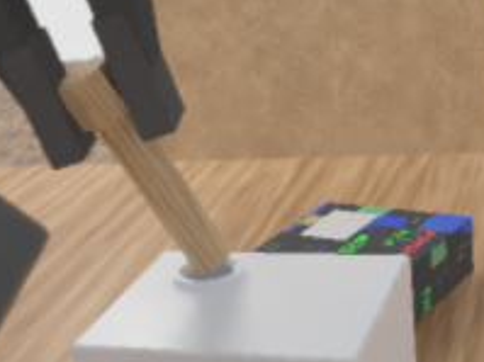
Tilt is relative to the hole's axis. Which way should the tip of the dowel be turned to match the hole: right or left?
Left
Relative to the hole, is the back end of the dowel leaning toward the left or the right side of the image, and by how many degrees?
Toward the left side, 25 degrees
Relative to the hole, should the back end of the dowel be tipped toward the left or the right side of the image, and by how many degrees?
Toward the right side, 25 degrees
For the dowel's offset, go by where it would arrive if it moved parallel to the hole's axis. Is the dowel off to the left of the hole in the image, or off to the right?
It's off to the right.
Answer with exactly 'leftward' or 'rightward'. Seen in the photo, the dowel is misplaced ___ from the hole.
rightward
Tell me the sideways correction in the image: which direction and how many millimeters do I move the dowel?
Left, 1.9 mm
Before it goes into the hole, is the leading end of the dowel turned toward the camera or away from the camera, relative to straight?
away
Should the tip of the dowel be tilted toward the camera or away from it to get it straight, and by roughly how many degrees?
Toward the camera, 5°
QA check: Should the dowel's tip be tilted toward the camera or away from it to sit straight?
The tip should be tilted 5° toward the camera.
